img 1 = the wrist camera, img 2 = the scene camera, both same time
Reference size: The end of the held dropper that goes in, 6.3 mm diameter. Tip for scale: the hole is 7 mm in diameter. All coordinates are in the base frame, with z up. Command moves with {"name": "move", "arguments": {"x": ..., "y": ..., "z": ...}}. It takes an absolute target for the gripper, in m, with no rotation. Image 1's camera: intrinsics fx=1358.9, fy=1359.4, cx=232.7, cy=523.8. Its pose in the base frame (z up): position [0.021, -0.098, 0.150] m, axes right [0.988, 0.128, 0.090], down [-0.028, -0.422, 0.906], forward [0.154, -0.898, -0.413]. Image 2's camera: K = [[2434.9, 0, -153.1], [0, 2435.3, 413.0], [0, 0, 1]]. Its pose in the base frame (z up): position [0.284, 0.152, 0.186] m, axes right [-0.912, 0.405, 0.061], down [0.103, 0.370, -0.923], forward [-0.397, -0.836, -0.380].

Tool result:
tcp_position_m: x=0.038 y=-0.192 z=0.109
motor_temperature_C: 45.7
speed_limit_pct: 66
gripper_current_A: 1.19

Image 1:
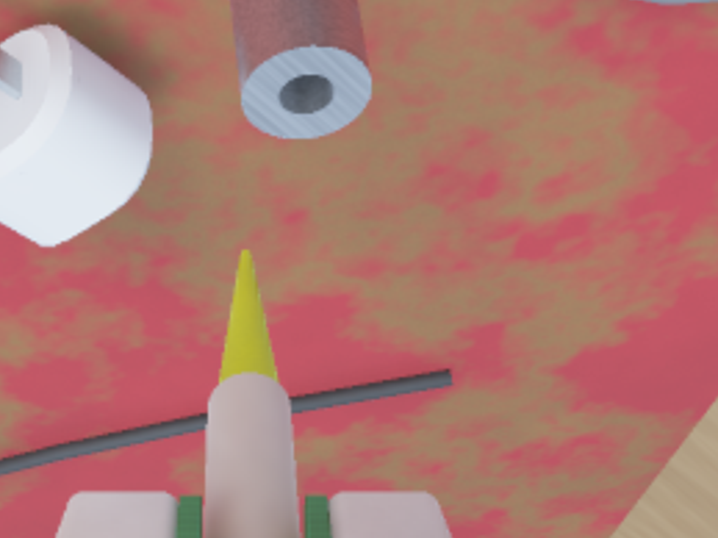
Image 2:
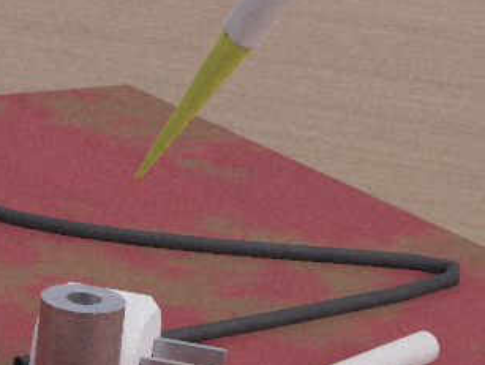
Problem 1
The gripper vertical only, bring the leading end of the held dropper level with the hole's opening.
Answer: {"name": "move", "arguments": {"x": 0.038, "y": -0.192, "z": 0.086}}

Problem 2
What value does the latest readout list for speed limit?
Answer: 66%
